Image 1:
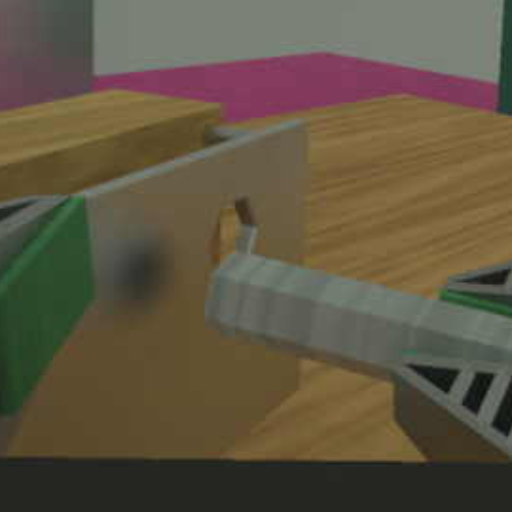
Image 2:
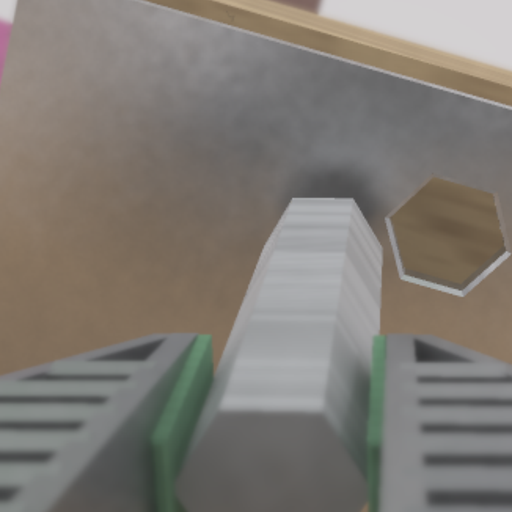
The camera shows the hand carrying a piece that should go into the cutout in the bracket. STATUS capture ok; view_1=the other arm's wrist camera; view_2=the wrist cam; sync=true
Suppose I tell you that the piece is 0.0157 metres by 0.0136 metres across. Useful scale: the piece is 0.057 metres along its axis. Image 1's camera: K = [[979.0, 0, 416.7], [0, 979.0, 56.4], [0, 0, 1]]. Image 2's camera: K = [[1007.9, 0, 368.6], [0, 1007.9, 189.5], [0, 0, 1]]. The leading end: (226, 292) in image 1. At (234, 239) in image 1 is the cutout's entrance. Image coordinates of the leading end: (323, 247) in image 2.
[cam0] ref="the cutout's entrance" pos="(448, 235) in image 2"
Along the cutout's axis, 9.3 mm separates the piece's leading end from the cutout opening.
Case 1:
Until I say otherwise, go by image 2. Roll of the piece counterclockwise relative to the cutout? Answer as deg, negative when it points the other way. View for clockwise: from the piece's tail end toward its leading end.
15
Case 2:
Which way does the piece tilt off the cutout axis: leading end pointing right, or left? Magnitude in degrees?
1° left
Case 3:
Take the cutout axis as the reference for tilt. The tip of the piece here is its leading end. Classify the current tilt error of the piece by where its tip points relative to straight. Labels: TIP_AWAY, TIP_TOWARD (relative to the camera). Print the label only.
TIP_TOWARD
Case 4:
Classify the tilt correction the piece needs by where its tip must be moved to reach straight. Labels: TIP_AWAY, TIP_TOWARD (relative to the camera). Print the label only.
TIP_AWAY
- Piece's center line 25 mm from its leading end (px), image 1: (348, 324)
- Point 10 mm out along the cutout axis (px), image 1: (276, 247)
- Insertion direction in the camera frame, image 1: [-0.92, -0.10, 0.38]
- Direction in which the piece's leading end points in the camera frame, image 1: [-0.93, -0.14, 0.35]
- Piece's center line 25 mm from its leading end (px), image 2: (307, 323)
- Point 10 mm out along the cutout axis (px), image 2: (450, 256)
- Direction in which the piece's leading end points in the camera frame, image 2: [0.03, -0.27, 0.96]
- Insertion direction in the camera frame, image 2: [0.04, -0.22, 0.97]
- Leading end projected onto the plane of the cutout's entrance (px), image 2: (328, 229)
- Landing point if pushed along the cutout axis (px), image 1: (185, 282)
